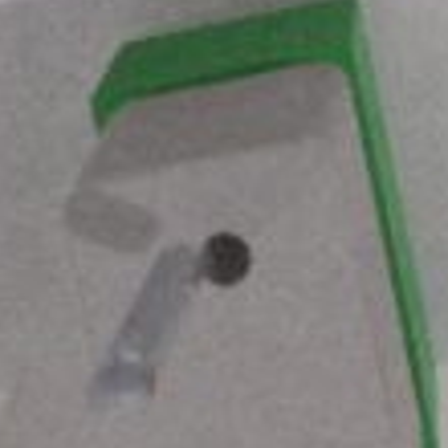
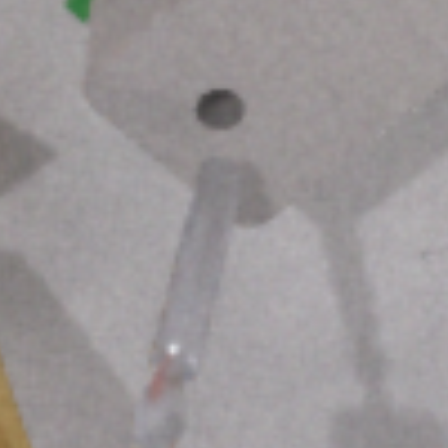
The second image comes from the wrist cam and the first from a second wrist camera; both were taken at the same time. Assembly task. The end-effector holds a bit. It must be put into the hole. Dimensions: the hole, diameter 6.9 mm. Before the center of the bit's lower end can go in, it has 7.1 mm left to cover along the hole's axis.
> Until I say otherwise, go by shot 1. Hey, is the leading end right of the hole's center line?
No
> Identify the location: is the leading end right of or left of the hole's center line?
Left
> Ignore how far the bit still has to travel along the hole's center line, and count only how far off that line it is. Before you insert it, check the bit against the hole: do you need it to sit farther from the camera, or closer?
Farther
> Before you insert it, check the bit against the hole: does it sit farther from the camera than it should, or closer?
Closer
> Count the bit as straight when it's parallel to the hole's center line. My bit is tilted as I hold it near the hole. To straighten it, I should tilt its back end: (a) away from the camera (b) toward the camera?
a
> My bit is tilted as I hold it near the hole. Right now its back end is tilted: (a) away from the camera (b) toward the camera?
b
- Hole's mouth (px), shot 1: (224, 259)
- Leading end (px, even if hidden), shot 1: (179, 268)
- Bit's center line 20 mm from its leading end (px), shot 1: (150, 330)
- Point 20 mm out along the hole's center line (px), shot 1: (199, 359)
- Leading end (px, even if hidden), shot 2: (221, 170)
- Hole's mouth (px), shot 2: (220, 109)
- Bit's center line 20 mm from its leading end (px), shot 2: (196, 276)
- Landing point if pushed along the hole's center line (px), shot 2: (219, 141)
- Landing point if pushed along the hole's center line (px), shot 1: (189, 236)
